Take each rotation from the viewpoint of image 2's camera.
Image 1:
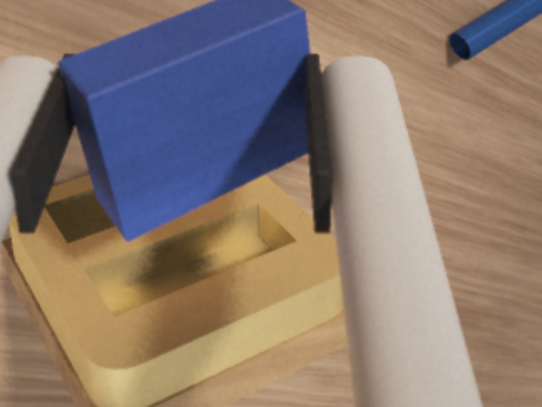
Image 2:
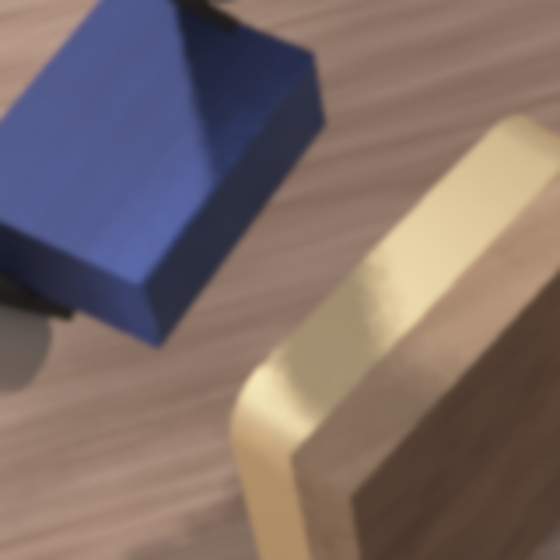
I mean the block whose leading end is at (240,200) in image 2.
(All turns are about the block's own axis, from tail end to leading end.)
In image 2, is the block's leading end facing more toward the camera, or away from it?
toward
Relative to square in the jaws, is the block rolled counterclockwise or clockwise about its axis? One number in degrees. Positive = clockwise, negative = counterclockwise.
+31
